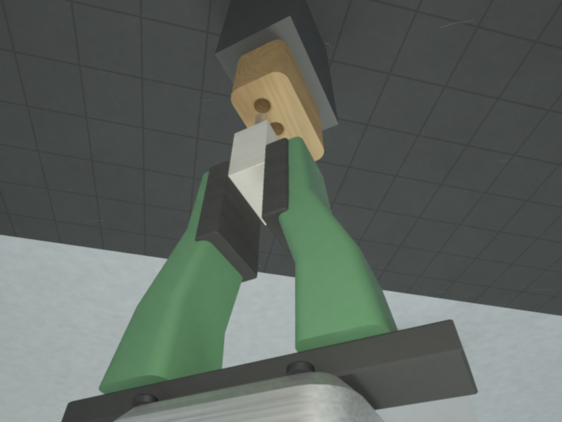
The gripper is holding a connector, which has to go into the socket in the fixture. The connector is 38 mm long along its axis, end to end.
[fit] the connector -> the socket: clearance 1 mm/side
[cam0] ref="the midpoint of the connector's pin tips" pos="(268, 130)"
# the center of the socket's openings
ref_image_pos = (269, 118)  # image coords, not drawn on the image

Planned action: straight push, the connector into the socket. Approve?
Yes. It's lined up and straight, so guide it straight in.
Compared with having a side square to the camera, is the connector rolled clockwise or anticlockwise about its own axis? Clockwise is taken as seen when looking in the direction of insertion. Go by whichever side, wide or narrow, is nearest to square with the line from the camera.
anticlockwise
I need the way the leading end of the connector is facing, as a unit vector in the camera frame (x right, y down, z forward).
[0.01, -0.70, 0.71]
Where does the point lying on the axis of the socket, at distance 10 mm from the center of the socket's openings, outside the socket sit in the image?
(268, 132)
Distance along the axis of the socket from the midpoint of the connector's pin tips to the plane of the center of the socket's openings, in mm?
8.3 mm
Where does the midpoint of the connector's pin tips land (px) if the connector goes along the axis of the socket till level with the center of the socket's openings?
(269, 119)
